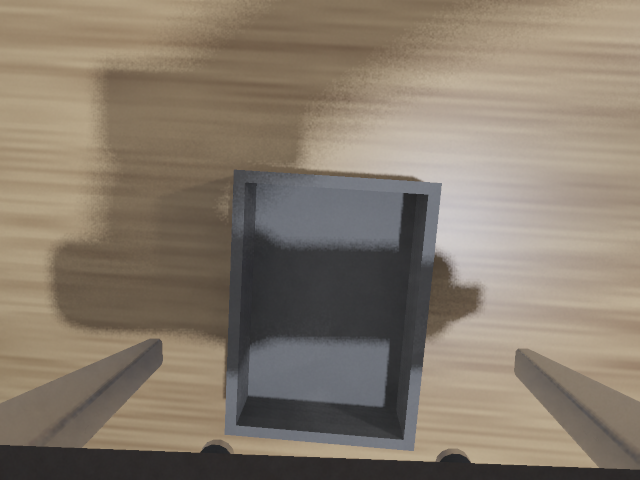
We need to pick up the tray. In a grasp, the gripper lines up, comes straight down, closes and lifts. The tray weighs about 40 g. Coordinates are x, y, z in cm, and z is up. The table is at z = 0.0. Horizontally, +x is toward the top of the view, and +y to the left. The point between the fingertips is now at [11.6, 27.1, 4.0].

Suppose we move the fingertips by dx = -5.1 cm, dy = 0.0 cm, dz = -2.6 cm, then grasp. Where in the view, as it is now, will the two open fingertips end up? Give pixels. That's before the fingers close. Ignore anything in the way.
[197, 448] and [477, 459]

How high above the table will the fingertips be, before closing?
1.3 cm

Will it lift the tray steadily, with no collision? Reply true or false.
false

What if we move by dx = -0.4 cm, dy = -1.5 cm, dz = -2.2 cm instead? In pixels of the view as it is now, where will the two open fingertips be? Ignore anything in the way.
[228, 337] and [530, 345]

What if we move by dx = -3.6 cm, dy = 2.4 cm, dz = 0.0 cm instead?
[96, 455] and [430, 468]

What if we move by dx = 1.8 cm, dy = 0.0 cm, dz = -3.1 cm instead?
[194, 274] and [482, 279]

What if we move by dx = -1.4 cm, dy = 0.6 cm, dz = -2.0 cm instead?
[171, 365] and [472, 374]

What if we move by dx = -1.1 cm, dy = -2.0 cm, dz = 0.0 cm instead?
[227, 386] and [579, 397]

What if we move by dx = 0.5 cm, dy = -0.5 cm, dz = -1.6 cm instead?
[193, 320] and [509, 328]
